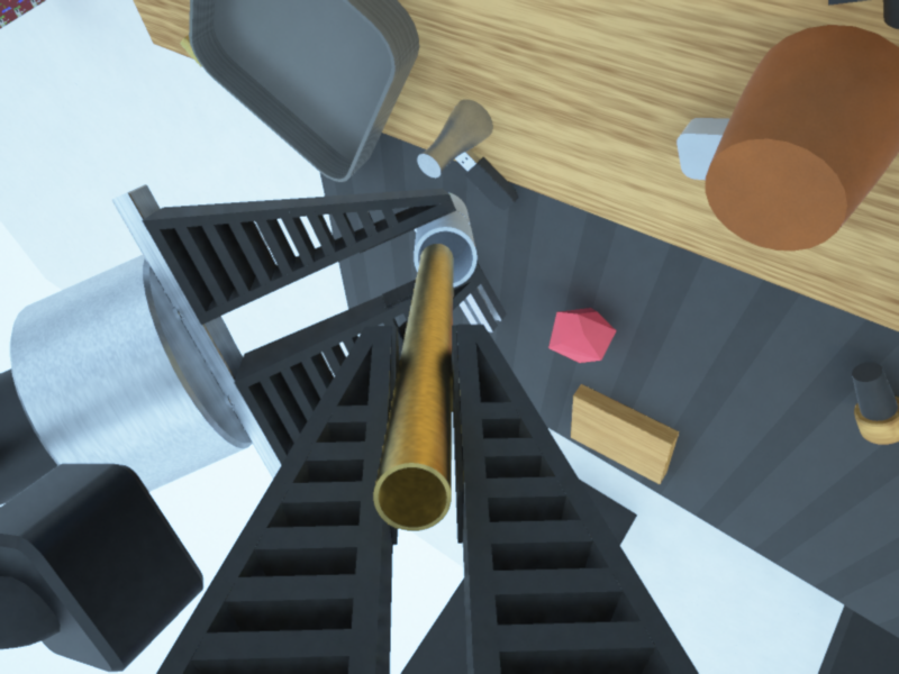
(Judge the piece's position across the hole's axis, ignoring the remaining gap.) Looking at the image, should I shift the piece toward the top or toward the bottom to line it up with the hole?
Shift it toward the bottom of the image.

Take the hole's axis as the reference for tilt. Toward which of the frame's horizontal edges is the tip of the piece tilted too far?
Toward the bottom edge

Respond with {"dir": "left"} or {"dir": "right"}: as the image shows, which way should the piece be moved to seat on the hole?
{"dir": "right"}

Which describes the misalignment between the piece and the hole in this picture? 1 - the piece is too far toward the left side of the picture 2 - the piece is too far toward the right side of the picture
1

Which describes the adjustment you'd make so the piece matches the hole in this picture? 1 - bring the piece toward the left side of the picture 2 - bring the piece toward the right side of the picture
2

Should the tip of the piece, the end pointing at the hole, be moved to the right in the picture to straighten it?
No

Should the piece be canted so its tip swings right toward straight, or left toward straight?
Left

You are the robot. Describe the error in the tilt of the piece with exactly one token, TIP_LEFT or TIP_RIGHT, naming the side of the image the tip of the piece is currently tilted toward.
TIP_RIGHT
